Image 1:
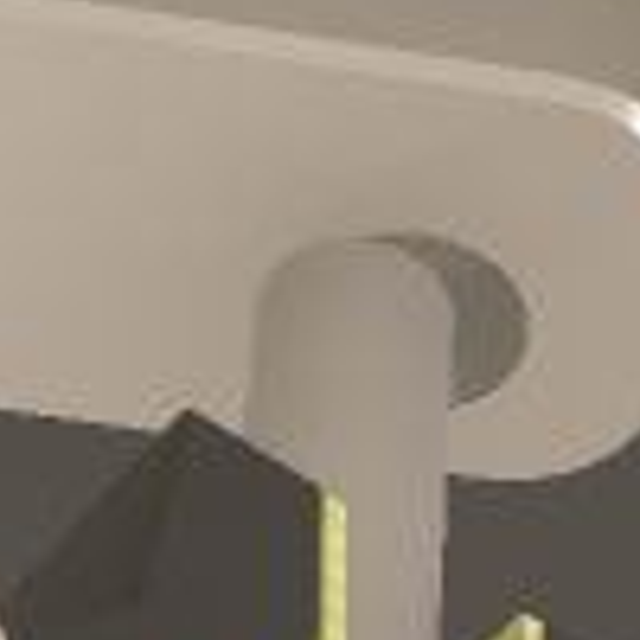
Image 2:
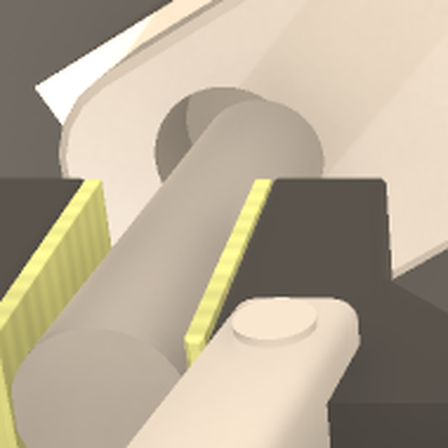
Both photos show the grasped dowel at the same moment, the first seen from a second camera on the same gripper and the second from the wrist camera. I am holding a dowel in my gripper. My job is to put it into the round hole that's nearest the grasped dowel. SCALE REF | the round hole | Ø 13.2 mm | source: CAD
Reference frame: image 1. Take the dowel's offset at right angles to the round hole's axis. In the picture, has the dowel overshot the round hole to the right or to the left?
It has overshot to the left.
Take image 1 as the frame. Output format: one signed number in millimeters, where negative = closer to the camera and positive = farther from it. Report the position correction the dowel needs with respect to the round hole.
1
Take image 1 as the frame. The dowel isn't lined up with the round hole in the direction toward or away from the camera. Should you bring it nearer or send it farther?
Farther
